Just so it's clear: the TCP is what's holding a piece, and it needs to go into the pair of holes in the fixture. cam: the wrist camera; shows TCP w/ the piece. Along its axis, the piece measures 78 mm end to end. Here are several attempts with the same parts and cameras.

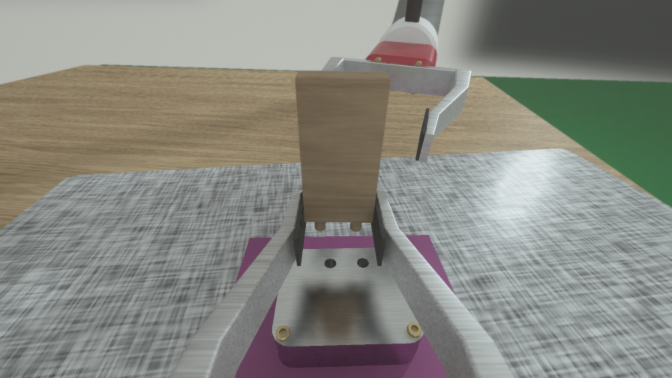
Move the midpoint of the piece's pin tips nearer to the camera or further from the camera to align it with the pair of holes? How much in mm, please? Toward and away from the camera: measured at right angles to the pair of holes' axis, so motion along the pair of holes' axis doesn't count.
2.9 mm nearer

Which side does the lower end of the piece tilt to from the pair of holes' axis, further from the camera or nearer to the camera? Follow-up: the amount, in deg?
0.1° nearer

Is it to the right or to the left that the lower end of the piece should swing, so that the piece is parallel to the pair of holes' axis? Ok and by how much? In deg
0.5° right

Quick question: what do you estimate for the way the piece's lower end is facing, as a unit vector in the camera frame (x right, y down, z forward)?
[-0.02, 0.81, 0.58]

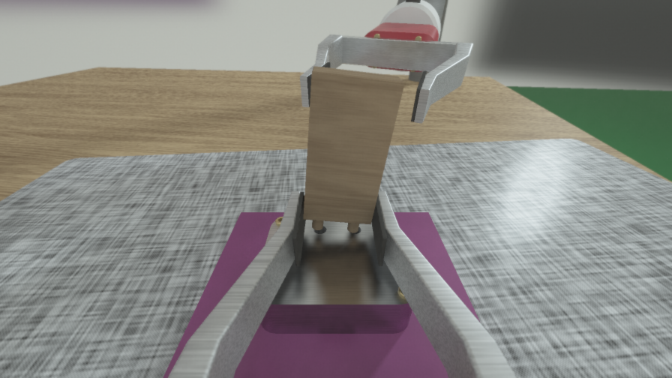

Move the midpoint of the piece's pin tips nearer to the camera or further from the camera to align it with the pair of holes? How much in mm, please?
2.1 mm further

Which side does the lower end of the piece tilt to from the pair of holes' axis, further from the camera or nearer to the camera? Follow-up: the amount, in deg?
0.0°

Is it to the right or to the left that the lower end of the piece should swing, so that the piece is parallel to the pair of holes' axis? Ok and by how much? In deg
6.3° right

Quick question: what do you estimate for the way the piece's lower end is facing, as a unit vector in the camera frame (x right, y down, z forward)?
[-0.11, 0.83, 0.55]

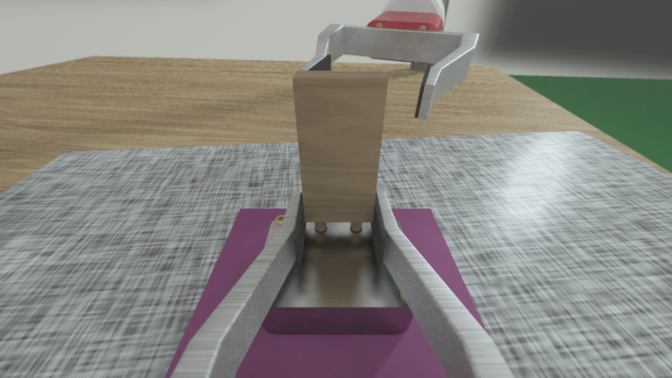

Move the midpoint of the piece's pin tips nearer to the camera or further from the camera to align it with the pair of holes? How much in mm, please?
0.0 mm

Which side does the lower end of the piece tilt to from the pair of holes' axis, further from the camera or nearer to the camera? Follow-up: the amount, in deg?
0.0°

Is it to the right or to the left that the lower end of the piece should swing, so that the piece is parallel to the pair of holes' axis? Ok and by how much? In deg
0.0°

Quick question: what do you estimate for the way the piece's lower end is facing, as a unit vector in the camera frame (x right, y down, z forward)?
[0.00, 0.81, 0.59]

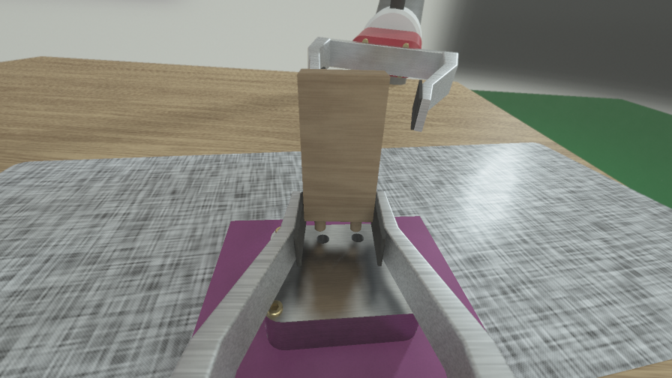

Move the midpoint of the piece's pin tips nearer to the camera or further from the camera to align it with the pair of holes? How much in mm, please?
1.5 mm nearer

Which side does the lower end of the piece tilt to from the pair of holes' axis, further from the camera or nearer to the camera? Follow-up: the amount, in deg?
1.1° nearer

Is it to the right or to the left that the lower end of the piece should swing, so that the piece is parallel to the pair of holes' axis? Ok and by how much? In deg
1.8° left

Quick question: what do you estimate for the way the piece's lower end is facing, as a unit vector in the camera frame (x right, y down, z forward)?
[-0.02, 0.84, 0.54]
